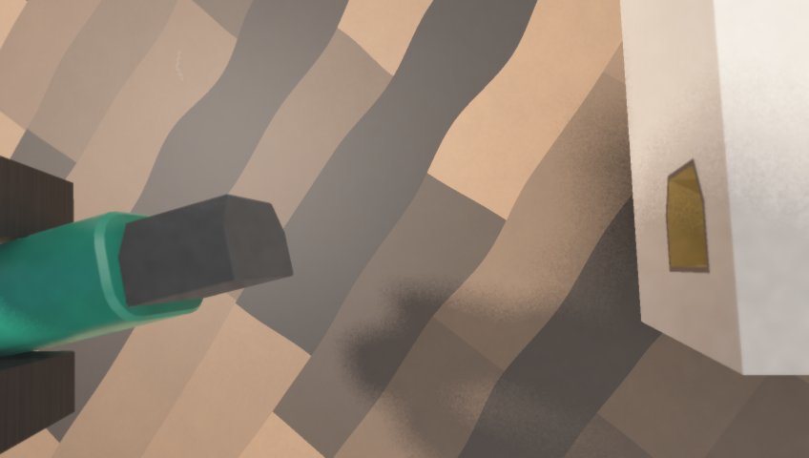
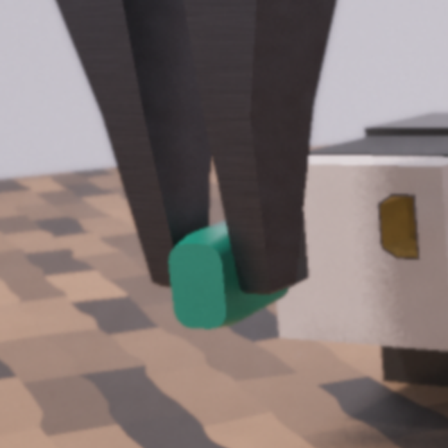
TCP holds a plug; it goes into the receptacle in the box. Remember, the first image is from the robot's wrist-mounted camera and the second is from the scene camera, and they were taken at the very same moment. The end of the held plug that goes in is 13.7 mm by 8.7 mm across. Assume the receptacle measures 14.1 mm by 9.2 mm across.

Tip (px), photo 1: x=260, y=237
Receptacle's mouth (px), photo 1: x=683, y=219
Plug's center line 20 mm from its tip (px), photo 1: x=102, y=279
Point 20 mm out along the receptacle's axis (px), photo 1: x=478, y=230
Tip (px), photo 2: x=287, y=244
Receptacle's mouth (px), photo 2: x=398, y=226
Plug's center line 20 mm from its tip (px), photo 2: x=244, y=264
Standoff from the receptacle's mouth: 42.8 mm
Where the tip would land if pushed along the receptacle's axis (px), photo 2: x=396, y=209
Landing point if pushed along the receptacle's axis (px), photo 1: x=694, y=214

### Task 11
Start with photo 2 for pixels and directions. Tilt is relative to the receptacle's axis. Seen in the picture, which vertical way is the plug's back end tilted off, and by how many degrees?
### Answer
Down, 3°

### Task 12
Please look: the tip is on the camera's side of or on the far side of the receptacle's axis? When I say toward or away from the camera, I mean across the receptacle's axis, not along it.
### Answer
Camera's side

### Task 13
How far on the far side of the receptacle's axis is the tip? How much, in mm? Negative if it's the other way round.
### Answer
-1.0

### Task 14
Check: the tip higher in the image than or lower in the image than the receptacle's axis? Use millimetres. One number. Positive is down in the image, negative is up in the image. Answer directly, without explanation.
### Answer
-3.9

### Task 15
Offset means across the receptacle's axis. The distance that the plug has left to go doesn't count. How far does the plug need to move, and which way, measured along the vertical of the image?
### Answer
3.9 mm toward the bottom

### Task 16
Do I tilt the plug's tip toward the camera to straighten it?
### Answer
Yes.

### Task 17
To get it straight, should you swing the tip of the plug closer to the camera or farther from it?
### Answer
closer

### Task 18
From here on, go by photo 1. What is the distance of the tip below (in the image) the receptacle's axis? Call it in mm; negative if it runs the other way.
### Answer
-0.5
